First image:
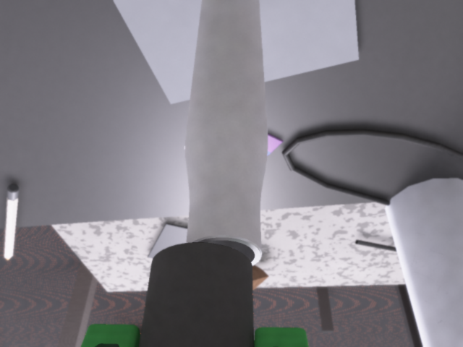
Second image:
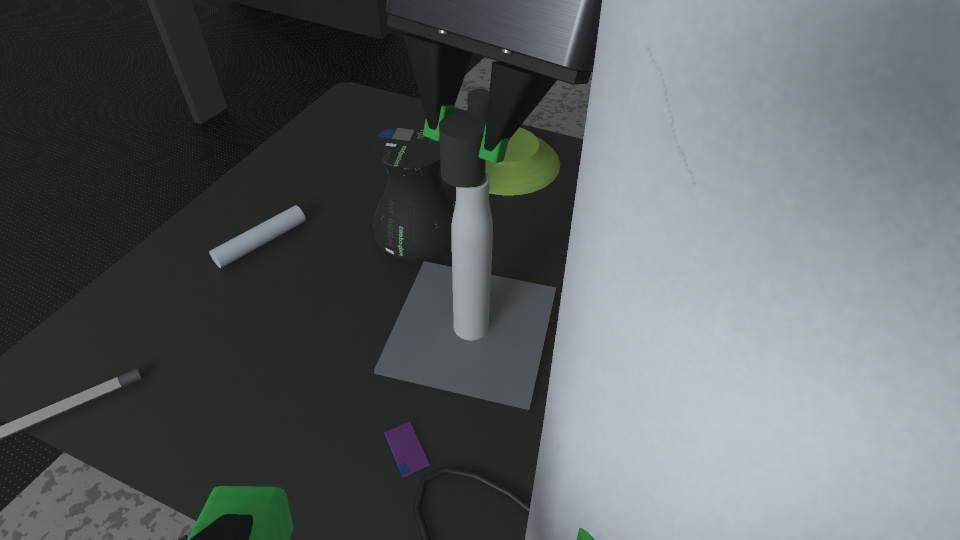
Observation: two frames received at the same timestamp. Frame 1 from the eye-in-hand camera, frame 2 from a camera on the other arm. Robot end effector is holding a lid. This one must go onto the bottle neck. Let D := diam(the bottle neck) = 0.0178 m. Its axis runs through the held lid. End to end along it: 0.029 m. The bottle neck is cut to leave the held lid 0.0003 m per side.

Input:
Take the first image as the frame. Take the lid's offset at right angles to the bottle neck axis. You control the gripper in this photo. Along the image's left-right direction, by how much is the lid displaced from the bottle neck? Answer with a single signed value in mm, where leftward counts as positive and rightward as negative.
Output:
+5 mm
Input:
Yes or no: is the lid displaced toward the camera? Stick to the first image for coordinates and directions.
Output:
No
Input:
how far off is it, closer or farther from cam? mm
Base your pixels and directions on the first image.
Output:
farther, 2 mm
